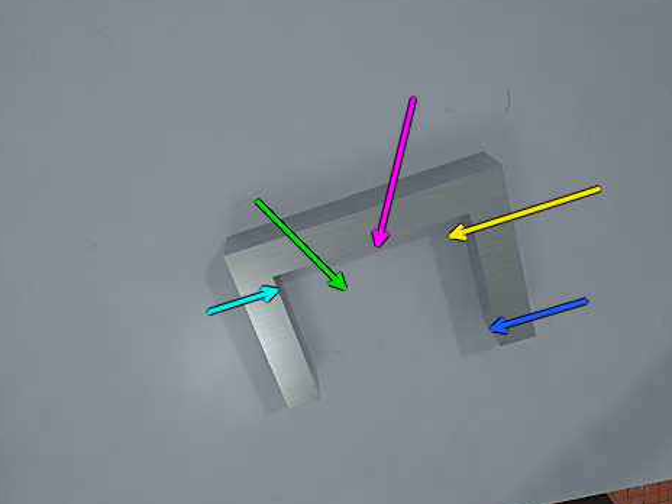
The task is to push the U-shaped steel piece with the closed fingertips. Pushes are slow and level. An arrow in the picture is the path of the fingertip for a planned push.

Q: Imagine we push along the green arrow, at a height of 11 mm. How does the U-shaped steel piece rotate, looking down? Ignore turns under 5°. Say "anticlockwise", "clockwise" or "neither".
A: anticlockwise
